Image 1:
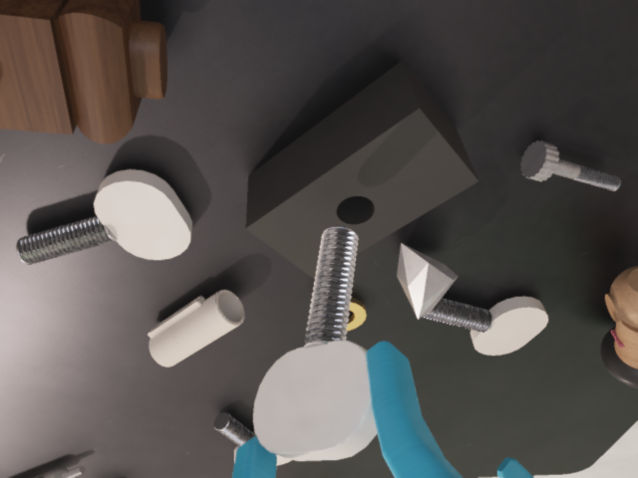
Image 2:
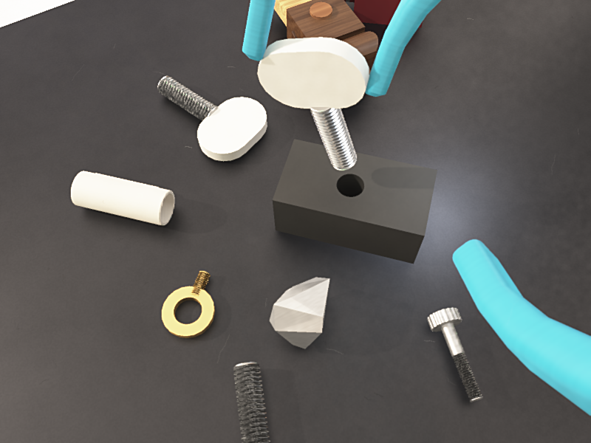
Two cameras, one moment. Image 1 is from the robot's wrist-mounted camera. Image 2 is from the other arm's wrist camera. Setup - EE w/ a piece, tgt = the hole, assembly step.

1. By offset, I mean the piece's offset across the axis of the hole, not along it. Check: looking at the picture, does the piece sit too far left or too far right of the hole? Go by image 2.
Too far left
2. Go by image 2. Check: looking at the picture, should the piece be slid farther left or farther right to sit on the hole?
Farther right
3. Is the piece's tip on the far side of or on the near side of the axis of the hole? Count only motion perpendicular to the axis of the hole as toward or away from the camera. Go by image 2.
Far side
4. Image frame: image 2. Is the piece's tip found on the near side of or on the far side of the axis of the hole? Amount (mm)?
4.1 mm to the far side
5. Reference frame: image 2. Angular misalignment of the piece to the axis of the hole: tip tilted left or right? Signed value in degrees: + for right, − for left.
16
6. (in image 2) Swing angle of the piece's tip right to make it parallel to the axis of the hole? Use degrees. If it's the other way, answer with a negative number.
-16
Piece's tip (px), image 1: (340,235)
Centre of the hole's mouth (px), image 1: (355,210)
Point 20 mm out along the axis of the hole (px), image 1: (364,262)
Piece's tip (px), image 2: (344,160)
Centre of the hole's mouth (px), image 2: (350,185)
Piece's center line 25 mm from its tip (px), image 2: (328,117)
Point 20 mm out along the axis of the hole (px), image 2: (354,154)
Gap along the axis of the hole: 10.1 mm
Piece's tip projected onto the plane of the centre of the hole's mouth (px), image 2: (343,175)
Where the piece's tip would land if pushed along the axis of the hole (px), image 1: (337,210)
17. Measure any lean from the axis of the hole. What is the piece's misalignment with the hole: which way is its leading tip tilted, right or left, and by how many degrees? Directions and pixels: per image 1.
Right, 13 degrees
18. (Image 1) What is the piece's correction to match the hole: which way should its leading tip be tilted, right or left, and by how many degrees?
Left, 13 degrees
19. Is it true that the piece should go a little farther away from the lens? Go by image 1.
Yes
